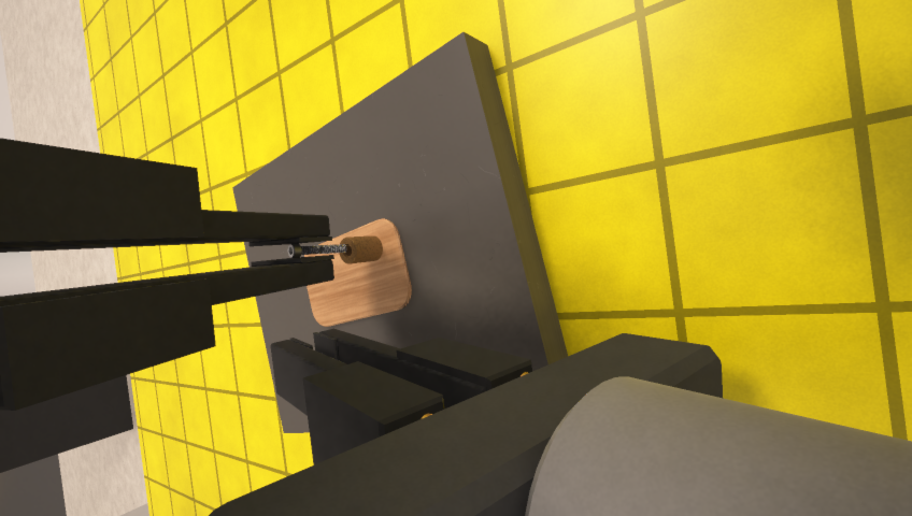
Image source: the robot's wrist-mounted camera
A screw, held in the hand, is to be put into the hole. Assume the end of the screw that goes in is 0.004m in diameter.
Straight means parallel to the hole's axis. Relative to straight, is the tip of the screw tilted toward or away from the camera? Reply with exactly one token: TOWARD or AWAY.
TOWARD

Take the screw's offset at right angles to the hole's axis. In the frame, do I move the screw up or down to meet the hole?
down

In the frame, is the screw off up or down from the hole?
up

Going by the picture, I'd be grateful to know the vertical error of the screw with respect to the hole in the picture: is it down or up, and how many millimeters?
Up, 1.1 mm

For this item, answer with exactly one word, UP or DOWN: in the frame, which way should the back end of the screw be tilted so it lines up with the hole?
DOWN

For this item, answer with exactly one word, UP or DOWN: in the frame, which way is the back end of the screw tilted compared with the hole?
UP
